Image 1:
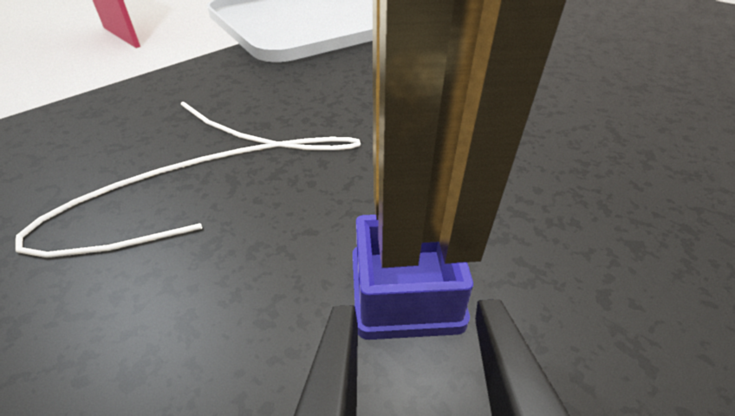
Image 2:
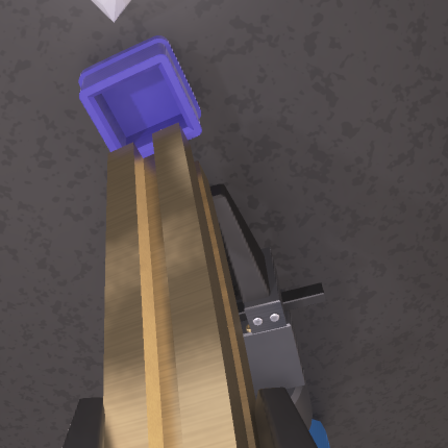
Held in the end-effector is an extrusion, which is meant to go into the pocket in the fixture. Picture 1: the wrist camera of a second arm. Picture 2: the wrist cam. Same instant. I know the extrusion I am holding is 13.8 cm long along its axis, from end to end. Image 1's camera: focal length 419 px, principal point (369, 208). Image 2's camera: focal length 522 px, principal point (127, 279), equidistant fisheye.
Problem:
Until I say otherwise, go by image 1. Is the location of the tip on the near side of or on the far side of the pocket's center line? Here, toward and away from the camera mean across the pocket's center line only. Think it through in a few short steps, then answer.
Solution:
Image 1: tip at (423, 226), pocket at (410, 248)
Image 2: tip at (159, 167), pocket at (141, 113)
Let g be the gap along the axis, d the offset away from image 1's camera, and s the offset to the right in image 1
s ≈ 3.7 mm
In image 1 it looks 7.6 mm out along the axis: 0.68 g + 0.74 d - 0.01 s = 7.6
In image 2 it looks 21.5 mm out along the axis: 0.36 g - 0.92 d - 0.18 s = 21.5
Solving: g = 26.3 mm, d = -13.8 mm
Answer: Near side

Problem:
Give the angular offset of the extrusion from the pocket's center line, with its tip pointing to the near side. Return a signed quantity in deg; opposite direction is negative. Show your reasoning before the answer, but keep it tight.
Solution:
If it were straight, the extrusion would be seen about 46° from end-on
It's seen about 40° from end-on
Its back end leans 46 - 40 = 6° to the near side, so its tip points to the far side
Answer: -6

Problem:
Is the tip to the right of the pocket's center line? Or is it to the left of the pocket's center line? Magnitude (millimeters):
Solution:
3.7 mm right

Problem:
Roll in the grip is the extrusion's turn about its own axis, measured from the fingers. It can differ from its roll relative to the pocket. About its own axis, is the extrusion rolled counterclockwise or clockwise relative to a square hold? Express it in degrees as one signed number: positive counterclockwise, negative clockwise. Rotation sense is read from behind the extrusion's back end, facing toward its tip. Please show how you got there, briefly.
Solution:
Across its tip, its midline runs from (377, 229) to (469, 223)
Square in the fingers, that would run from (379, 215) to (470, 237)
So it's rolled about 23° counterclockwise
Answer: 23
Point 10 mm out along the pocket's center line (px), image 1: (412, 230)
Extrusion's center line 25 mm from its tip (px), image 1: (431, 169)
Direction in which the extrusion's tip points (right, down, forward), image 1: [0.01, 0.67, 0.75]
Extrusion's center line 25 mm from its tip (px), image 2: (163, 204)
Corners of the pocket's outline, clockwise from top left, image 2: (93, 98), (158, 68), (188, 128), (125, 155)
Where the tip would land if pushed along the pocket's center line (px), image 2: (156, 139)
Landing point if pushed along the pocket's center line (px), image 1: (417, 277)
